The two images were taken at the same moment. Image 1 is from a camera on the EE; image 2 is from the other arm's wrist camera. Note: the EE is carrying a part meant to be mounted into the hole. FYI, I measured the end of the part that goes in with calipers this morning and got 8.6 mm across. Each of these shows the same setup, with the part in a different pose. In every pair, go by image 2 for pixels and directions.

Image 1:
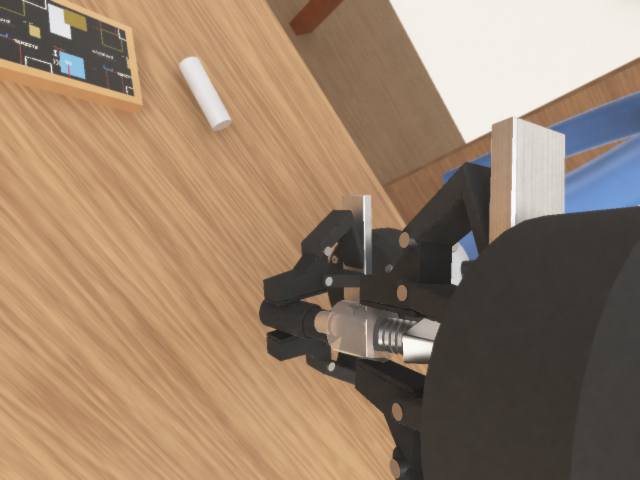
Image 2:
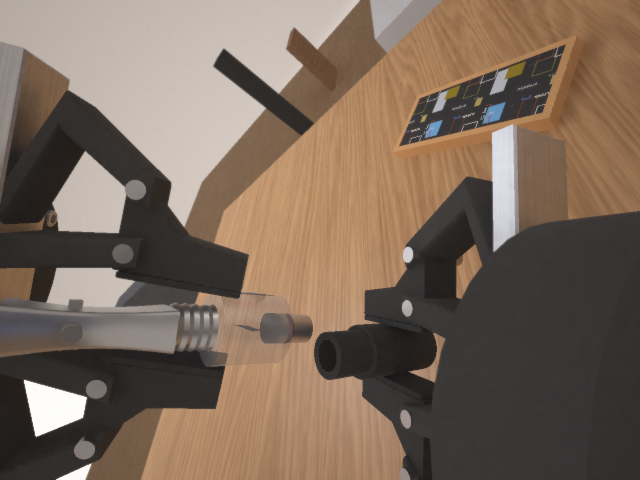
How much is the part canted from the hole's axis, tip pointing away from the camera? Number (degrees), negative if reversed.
1
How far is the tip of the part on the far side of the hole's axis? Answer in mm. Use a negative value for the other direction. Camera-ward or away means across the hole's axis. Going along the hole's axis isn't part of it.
8.2
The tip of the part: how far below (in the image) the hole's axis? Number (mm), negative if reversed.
-8.3
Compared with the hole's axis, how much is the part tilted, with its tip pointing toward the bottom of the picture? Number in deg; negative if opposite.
3
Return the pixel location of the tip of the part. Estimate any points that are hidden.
(305, 328)
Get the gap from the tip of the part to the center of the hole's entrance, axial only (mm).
1.4 mm

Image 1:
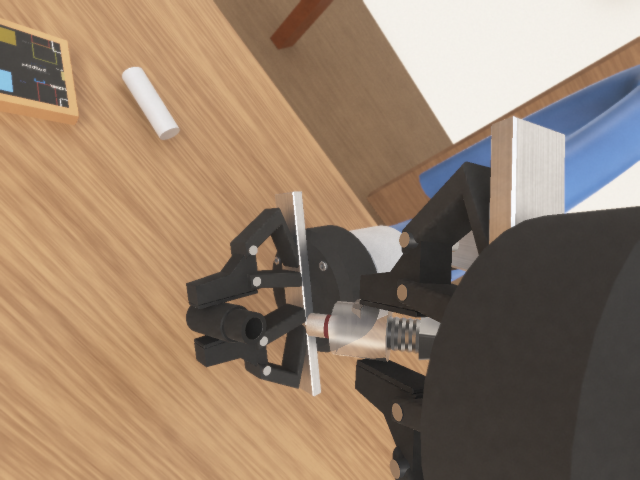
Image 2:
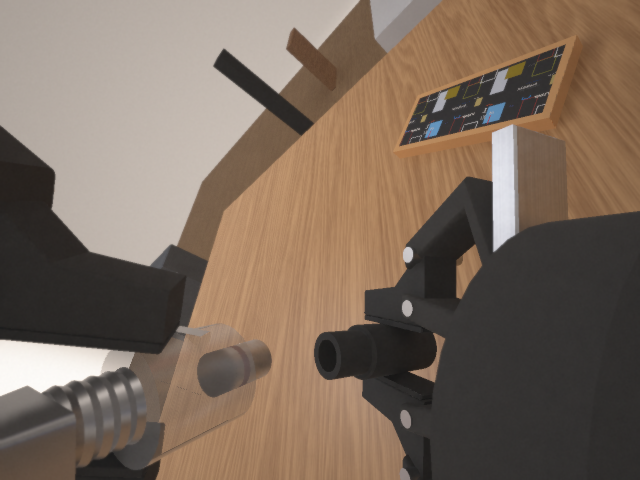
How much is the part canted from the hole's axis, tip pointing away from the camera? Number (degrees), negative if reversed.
19
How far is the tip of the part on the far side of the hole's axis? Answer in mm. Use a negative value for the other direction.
-7.7
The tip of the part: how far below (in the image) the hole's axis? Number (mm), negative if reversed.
-1.4
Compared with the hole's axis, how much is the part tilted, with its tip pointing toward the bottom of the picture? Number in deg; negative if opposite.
-10
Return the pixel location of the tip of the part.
(258, 357)
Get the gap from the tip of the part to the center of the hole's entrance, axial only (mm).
24.9 mm
